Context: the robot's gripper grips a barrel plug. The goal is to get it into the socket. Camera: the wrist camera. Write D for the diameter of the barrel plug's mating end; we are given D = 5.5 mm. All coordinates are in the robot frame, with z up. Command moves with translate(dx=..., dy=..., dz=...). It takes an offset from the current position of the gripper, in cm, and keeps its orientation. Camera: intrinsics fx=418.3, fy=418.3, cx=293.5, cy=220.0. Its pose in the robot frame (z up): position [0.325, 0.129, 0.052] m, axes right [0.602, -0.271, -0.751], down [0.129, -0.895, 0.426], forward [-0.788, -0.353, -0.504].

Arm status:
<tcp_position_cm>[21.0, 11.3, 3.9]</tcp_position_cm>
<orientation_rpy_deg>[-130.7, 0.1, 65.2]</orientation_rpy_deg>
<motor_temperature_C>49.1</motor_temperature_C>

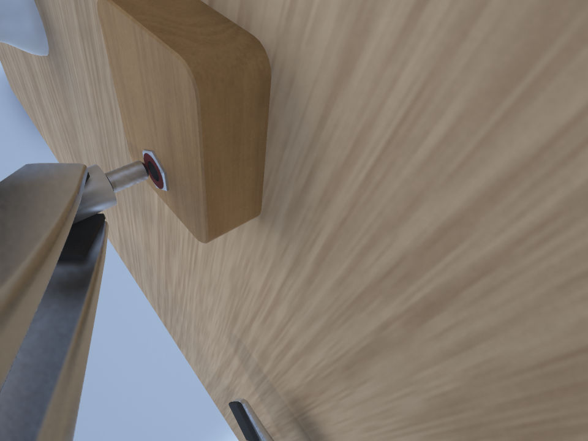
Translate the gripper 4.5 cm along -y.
translate(dx=0.0, dy=-4.5, dz=0.0)

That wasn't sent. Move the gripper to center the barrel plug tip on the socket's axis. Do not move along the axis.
translate(dx=0.2, dy=-0.1, dz=0.0)
